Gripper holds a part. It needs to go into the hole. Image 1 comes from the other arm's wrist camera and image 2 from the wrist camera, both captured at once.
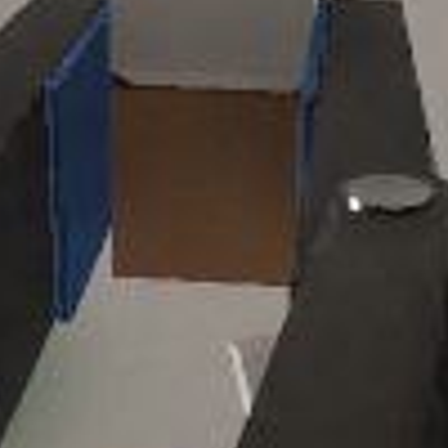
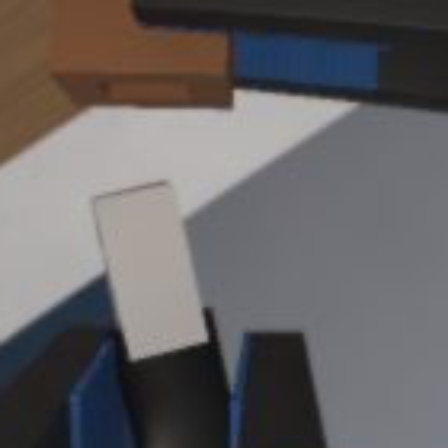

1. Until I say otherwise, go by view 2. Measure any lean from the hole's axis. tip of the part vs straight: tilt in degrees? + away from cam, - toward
-12°

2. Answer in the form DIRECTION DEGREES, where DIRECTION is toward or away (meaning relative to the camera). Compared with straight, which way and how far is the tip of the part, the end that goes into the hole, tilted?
toward 12

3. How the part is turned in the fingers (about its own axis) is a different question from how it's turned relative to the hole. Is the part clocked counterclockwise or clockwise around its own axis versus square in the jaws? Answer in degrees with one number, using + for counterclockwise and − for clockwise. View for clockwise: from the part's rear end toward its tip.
-16

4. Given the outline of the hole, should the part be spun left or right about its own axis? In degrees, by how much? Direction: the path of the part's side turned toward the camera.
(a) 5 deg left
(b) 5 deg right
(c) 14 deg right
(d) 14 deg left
d

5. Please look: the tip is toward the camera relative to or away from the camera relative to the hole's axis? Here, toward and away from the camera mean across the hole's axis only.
away

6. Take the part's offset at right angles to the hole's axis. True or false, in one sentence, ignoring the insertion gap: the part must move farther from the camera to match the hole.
False, it must not move farther from the camera.
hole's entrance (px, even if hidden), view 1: [220, 242]
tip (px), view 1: [270, 341]
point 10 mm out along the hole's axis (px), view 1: [220, 340]
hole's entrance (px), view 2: [145, 91]
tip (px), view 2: [130, 190]
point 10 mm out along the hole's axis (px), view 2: [140, 179]
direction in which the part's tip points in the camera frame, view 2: [-0.18, -0.97, -0.18]
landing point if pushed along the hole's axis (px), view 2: [135, 100]
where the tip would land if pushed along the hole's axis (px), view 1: [271, 238]

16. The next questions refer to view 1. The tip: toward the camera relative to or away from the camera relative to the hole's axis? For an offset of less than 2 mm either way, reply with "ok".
ok
